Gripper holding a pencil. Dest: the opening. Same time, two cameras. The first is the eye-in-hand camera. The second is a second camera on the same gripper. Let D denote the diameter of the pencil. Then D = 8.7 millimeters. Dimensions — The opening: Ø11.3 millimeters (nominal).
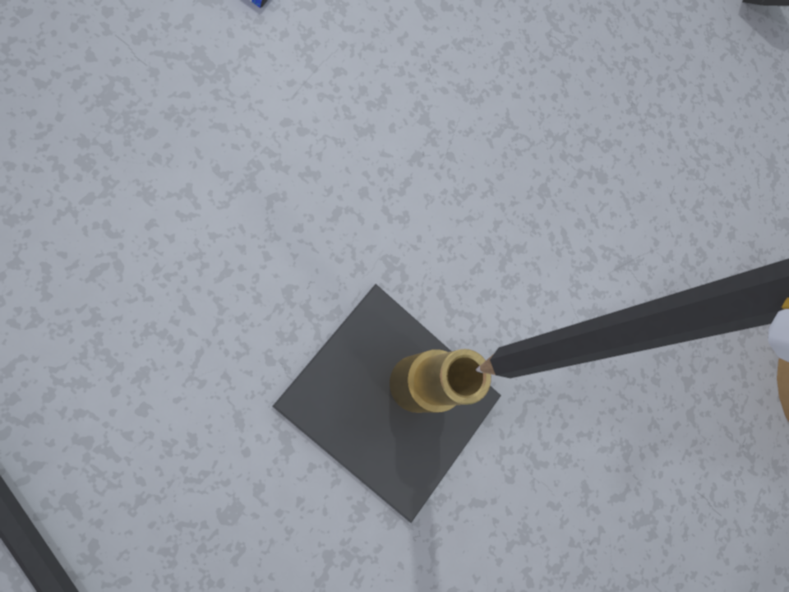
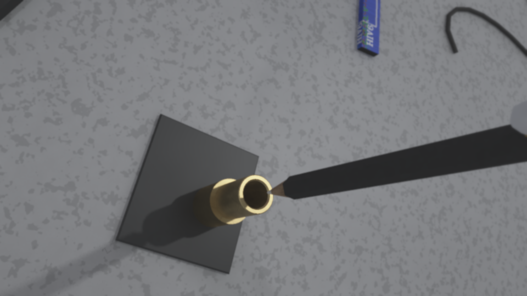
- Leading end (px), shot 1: (477, 369)
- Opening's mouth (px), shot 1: (466, 376)
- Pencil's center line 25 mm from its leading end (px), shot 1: (522, 358)
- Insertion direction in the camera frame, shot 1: [-0.30, 0.17, 0.94]
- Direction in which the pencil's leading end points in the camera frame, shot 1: [-0.33, 0.21, 0.92]
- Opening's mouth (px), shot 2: (256, 194)
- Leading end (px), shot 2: (268, 192)
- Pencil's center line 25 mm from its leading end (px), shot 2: (308, 184)
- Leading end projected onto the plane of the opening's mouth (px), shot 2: (260, 194)
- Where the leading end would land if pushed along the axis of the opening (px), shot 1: (468, 371)
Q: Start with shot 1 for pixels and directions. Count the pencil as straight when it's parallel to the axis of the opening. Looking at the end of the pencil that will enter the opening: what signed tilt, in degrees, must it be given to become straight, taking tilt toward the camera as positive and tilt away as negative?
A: -3°
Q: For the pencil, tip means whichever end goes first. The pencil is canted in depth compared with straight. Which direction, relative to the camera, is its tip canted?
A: Toward the camera
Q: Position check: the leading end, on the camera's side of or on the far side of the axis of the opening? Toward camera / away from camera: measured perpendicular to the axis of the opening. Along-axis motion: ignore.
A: Far side
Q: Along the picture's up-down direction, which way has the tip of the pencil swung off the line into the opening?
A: Downward
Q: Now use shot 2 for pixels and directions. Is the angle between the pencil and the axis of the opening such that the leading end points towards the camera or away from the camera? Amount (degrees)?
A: Towards, 3°
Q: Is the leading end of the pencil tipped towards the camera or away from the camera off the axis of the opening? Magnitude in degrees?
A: Towards, 3°
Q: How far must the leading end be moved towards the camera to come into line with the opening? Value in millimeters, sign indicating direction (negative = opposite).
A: 1.6
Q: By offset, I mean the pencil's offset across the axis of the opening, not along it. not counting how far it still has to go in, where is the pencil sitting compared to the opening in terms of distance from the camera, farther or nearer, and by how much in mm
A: farther, 1.6 mm
